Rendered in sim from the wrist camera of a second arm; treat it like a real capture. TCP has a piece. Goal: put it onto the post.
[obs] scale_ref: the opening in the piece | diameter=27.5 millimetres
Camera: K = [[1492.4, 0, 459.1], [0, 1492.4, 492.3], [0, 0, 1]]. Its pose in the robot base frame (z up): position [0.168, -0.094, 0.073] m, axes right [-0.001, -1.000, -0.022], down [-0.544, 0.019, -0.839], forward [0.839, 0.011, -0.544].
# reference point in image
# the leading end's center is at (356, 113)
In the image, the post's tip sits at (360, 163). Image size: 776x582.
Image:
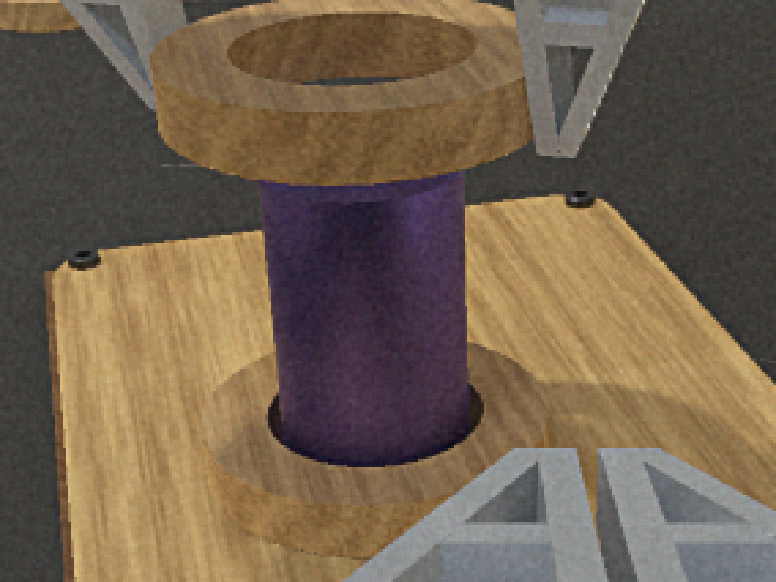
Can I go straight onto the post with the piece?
Yes. It's lined up and straight, so slide it straight on.
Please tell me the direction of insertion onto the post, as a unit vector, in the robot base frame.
[0.00, 0.00, -1.00]
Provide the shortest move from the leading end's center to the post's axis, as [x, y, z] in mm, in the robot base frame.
[0.3, -0.1, 0.0]
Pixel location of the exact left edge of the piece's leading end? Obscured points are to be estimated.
(160, 123)
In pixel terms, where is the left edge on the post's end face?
(256, 168)
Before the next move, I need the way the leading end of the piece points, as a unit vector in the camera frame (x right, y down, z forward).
[0.02, 0.84, 0.54]
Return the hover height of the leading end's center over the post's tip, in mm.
6.0 mm
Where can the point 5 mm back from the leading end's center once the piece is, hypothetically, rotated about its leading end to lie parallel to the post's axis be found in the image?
(353, 69)
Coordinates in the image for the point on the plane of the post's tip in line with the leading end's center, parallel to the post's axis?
(359, 164)
